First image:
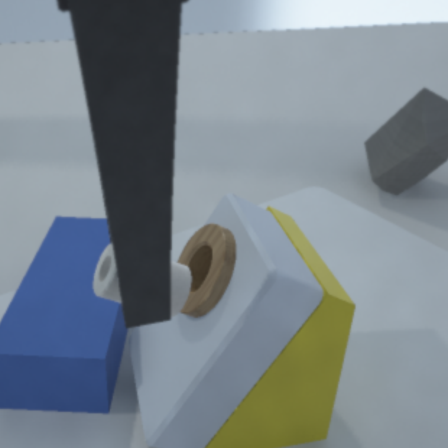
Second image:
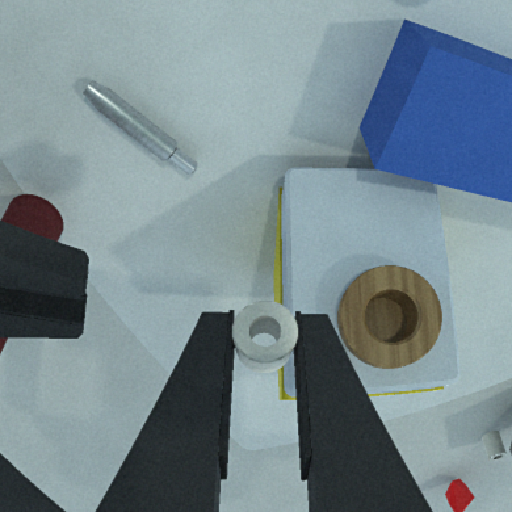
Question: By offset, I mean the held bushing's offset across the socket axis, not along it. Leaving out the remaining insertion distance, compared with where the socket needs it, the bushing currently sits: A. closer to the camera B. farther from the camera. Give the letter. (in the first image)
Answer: A
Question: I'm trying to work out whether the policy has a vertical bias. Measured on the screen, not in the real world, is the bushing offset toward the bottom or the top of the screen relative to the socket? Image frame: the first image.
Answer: Bottom
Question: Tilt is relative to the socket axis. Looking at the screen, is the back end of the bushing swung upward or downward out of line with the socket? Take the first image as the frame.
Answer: downward
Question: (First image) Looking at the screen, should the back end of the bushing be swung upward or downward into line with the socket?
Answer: upward
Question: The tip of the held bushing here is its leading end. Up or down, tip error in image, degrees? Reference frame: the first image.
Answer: Up 2°
